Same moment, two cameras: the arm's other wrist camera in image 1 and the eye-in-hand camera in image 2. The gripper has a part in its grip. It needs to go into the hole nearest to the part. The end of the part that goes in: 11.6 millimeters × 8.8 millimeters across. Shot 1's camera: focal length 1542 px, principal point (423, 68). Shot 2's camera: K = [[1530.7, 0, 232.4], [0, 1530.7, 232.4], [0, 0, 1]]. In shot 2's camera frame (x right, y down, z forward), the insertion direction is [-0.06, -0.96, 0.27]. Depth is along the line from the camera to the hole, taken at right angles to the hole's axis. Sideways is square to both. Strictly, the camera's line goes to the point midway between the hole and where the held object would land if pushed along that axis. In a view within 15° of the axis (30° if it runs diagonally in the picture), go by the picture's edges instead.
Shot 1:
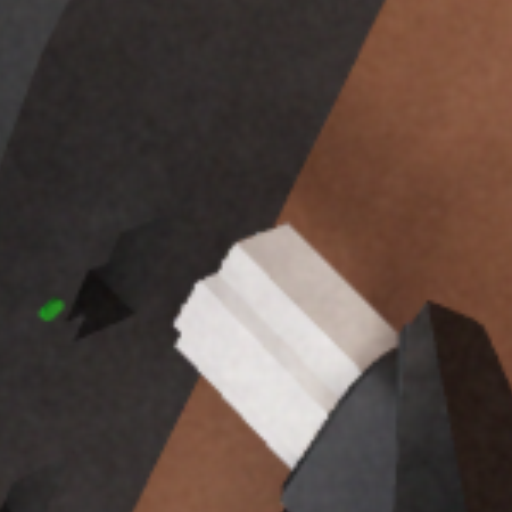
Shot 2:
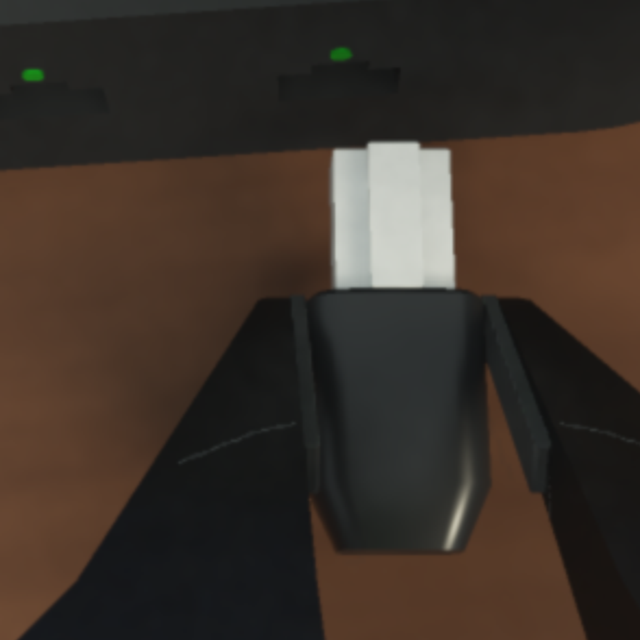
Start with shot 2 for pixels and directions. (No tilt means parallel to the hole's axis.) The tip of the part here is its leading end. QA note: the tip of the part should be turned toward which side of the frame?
Left
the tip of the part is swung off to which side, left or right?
right
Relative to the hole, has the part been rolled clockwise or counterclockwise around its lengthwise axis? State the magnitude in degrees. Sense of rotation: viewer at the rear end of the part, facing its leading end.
clockwise, 2°
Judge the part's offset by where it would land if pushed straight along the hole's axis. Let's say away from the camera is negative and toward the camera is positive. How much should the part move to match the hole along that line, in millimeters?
+3.0 mm
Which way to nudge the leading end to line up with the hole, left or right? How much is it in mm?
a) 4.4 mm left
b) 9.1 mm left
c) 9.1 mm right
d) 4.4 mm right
a
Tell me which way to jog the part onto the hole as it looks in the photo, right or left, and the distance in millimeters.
Left, 4.4 millimeters
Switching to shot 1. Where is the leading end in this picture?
(229, 282)
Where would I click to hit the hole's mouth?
(128, 275)
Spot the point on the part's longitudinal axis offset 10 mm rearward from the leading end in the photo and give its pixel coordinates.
(312, 367)
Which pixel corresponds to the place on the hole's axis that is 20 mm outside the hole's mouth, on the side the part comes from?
(295, 437)
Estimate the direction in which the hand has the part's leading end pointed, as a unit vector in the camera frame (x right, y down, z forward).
[-0.70, -0.63, 0.34]
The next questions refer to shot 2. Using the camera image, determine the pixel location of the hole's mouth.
(338, 84)
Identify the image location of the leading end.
(388, 158)
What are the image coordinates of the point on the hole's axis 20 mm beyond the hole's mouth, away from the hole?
(353, 273)
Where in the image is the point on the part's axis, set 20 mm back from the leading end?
(393, 350)
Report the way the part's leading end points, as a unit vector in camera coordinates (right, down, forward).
[0.00, -0.96, 0.27]
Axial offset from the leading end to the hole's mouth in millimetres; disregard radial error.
7.4 mm
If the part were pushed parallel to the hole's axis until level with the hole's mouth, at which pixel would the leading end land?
(382, 91)
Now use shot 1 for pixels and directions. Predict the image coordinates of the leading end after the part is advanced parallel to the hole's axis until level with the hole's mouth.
(169, 225)
